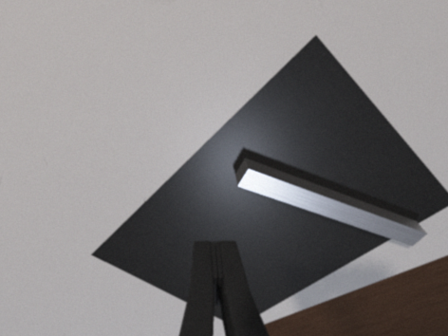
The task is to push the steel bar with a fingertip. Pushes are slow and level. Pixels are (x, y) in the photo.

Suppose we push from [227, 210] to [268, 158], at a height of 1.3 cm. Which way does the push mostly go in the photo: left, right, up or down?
up

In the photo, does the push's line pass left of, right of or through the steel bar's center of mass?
Left of it

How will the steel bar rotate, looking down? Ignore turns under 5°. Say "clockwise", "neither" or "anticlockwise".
clockwise
